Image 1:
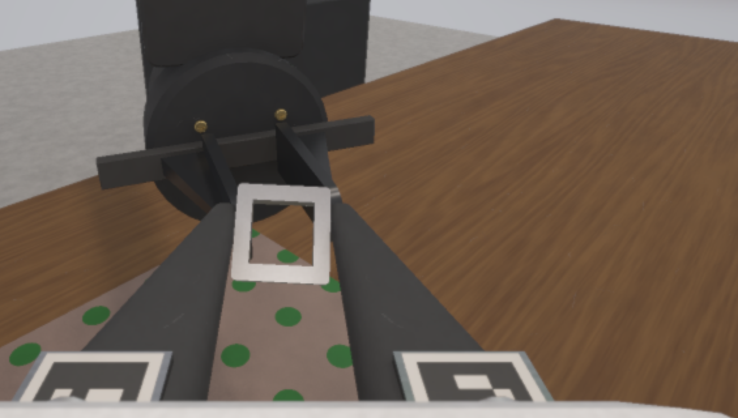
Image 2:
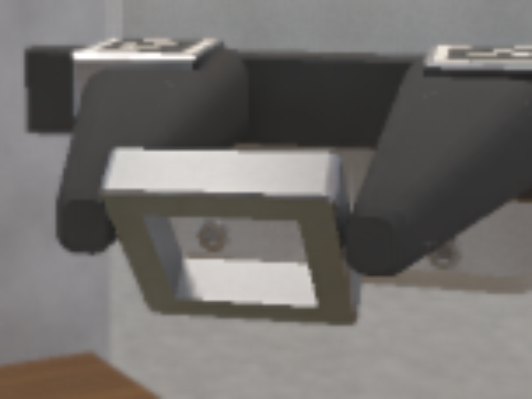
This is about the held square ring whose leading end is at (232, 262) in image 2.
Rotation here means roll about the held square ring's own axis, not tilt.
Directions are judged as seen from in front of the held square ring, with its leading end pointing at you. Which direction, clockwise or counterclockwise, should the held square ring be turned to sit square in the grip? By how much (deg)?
3 degrees clockwise
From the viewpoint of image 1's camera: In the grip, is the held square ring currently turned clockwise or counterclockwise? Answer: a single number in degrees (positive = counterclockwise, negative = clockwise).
-3
